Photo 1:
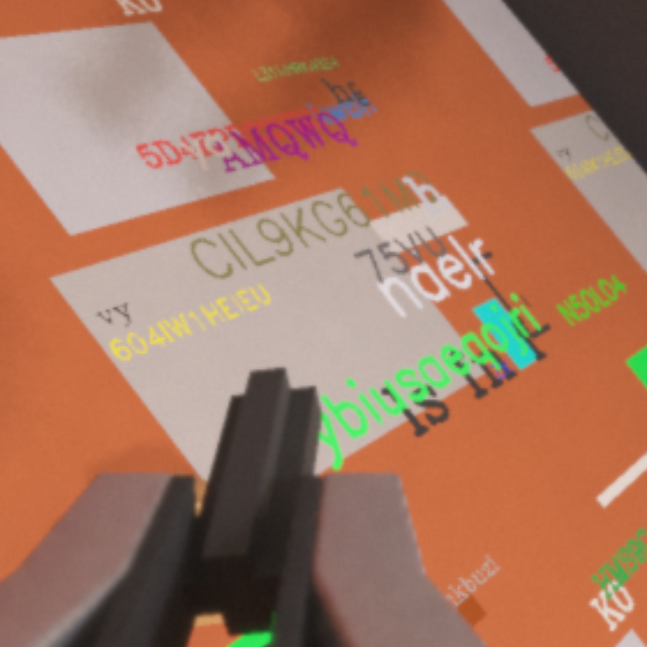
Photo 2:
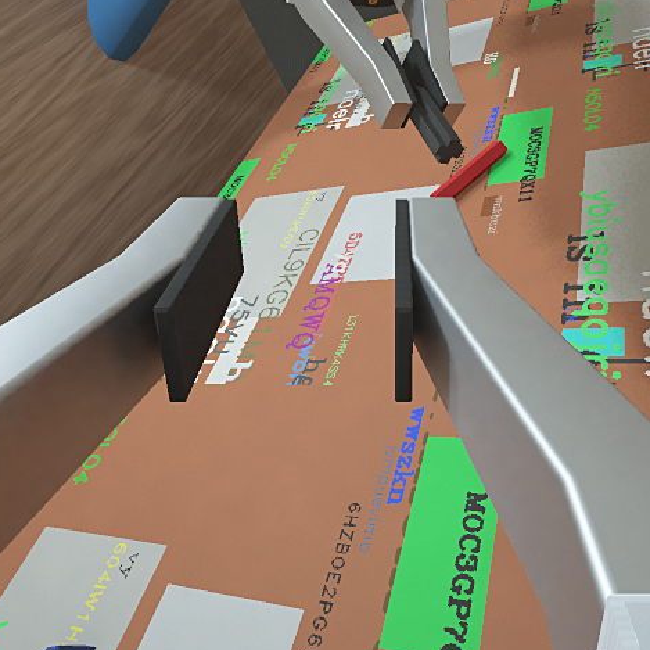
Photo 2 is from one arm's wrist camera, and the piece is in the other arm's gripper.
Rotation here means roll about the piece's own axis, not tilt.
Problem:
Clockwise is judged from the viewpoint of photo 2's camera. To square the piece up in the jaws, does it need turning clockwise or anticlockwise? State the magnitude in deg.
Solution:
9 deg anticlockwise
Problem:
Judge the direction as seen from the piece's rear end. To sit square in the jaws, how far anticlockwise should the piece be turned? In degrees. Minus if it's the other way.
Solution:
-9
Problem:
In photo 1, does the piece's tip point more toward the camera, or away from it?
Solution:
Away
